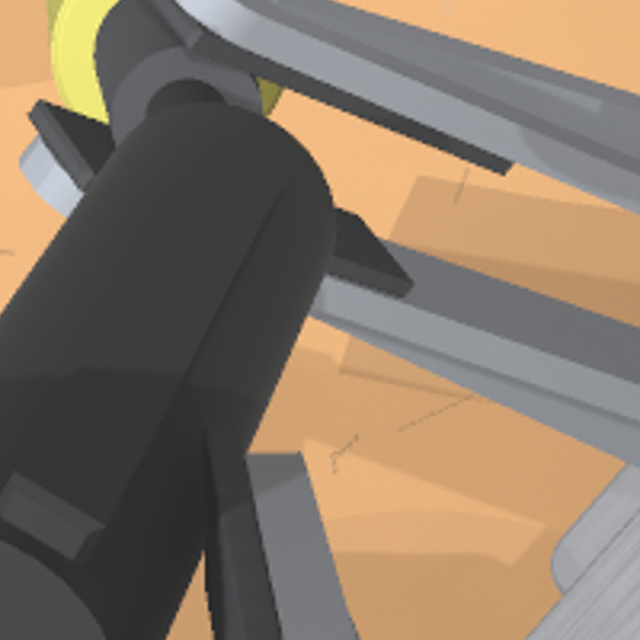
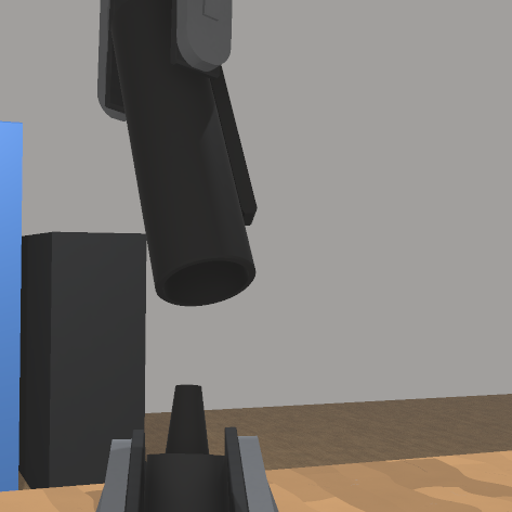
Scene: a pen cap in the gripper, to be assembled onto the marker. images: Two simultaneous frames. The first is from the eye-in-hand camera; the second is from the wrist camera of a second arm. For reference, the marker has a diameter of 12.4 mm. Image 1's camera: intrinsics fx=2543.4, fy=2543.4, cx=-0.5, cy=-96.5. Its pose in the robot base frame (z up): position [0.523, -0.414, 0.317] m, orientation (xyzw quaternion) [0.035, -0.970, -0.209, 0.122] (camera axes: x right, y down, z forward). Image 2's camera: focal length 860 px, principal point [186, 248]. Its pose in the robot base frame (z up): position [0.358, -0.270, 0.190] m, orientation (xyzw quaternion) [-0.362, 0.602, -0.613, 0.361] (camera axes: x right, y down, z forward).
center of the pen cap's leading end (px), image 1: [217, 214]
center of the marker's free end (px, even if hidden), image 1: [198, 167]
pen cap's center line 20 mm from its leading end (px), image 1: [140, 352]
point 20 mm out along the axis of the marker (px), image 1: [225, 287]
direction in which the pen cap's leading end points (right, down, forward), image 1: [0.30, -0.27, 0.92]
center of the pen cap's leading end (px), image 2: [206, 283]
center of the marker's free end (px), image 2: [188, 386]
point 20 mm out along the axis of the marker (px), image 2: [191, 250]
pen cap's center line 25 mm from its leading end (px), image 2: [178, 149]
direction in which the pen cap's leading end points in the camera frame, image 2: [0.17, 0.85, -0.50]
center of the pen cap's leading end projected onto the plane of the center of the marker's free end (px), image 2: [204, 388]
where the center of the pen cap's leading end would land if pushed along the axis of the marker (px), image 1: [197, 127]
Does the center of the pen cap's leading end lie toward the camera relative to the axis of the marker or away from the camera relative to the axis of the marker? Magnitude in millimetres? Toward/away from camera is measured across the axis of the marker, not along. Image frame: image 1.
2.9 mm toward
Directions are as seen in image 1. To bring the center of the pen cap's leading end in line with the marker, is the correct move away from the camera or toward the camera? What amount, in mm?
2.9 mm away
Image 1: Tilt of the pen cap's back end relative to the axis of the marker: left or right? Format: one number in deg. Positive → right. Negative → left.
-17
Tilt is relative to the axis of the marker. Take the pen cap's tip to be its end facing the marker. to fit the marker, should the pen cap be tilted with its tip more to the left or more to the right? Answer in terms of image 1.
left
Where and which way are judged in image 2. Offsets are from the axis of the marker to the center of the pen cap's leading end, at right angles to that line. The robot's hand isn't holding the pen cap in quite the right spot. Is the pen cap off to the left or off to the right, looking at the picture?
It's off to the right.
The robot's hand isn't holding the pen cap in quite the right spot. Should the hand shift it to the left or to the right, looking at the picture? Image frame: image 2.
It should shift it to the left.
